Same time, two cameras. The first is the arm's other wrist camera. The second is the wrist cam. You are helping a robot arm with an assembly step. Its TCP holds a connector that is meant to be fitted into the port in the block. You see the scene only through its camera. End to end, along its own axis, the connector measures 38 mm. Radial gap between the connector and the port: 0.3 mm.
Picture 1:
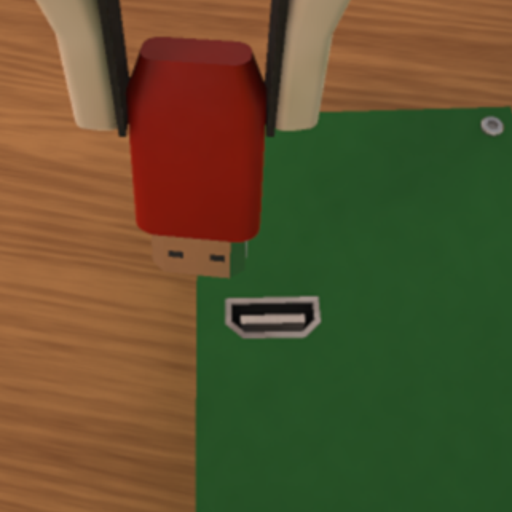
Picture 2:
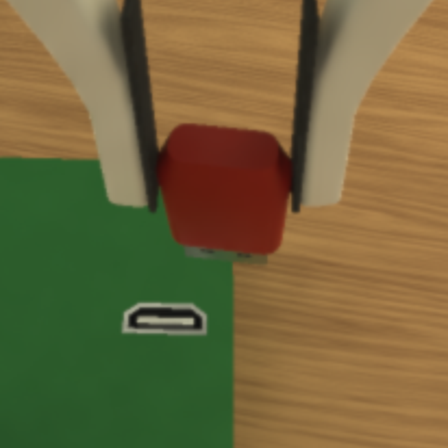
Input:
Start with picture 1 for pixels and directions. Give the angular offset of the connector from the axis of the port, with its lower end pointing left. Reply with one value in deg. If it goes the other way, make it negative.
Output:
2

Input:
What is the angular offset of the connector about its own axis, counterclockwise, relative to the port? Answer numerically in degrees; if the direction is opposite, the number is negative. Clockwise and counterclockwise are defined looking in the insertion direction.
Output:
-7

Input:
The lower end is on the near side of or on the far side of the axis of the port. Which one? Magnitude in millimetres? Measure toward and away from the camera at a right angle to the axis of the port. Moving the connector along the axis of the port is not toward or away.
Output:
near side, 0.1 mm

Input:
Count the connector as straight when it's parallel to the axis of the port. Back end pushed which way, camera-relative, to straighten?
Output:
Toward the camera.

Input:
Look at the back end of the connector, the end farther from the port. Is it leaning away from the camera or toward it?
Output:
Away

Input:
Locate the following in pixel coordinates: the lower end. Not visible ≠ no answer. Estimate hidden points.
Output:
(198, 264)

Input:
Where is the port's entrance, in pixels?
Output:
(272, 317)

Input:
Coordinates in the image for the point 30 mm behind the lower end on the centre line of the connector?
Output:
(196, 104)

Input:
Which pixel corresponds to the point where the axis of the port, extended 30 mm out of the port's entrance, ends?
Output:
(277, 242)

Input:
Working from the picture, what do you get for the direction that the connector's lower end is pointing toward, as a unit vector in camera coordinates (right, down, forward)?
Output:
[0.00, 0.83, 0.55]

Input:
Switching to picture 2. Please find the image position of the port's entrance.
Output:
(165, 318)

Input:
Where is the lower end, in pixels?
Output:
(227, 249)

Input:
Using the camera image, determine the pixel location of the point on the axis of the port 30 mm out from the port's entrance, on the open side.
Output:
(157, 224)

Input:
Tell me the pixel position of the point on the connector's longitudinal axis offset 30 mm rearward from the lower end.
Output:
(224, 174)

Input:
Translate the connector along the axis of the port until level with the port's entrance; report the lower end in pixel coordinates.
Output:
(224, 319)

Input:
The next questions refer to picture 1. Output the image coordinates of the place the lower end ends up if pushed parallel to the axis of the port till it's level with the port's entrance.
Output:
(206, 319)
